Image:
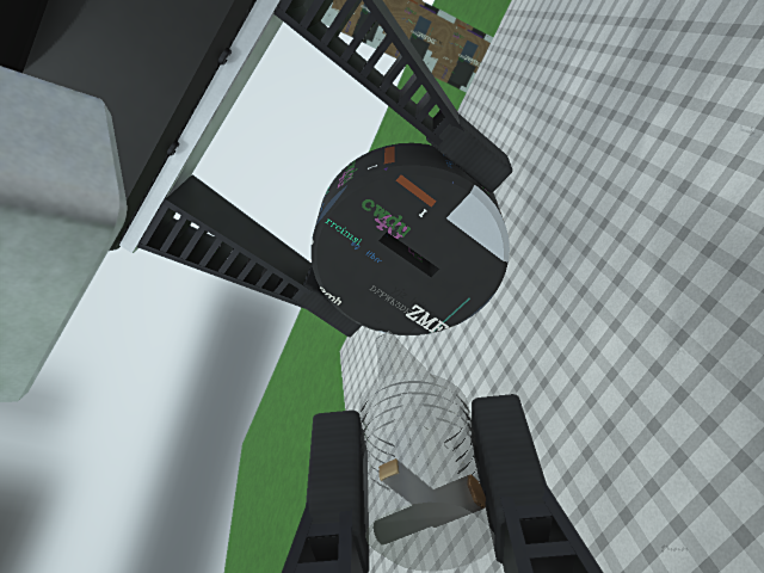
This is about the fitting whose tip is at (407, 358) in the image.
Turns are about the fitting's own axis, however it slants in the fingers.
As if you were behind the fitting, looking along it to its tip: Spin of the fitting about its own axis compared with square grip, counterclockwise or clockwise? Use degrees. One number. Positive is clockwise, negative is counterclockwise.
-28
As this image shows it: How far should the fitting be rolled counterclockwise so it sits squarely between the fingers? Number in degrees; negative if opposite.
-28
